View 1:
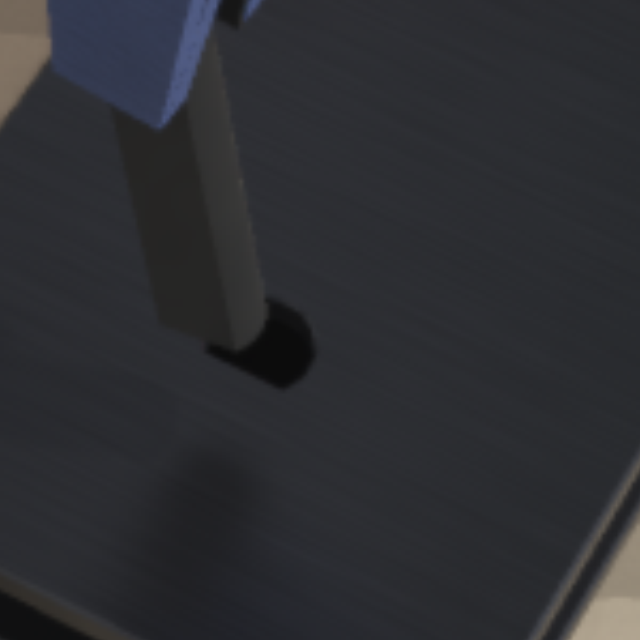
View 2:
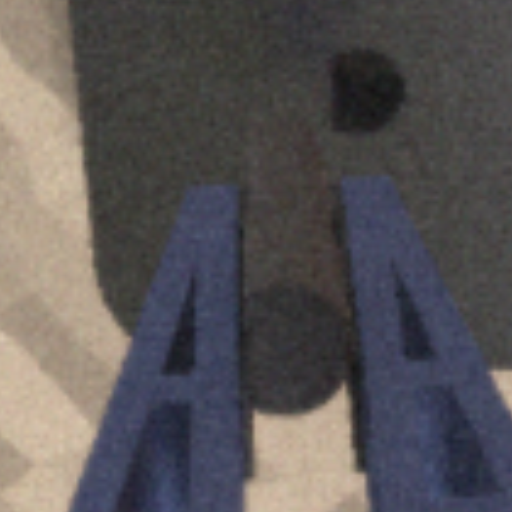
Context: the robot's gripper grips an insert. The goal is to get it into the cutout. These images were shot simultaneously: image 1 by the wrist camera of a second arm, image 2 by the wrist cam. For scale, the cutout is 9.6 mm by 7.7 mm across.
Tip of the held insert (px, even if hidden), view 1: (213, 321)
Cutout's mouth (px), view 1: (259, 343)
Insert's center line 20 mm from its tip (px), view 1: (178, 149)
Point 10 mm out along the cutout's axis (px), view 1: (260, 282)
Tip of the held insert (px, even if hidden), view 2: (275, 151)
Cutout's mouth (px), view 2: (359, 92)
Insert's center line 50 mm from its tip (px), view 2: (282, 297)
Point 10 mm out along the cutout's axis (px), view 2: (355, 131)
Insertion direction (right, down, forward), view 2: [0.04, -0.30, 0.95]
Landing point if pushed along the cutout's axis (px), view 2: (286, 93)
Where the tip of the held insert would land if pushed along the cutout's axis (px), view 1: (213, 409)
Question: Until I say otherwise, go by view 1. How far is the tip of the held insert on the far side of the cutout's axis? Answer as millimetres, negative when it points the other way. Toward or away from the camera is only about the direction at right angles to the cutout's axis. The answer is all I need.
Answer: -6.6
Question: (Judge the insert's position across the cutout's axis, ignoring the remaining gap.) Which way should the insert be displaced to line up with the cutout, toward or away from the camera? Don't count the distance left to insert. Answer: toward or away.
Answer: away
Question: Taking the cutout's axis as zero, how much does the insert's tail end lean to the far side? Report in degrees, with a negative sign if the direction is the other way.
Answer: +11
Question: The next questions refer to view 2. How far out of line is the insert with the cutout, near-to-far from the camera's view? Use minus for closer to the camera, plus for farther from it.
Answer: +1.2 mm
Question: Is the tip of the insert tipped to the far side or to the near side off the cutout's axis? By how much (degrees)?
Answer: Far side, 13 degrees
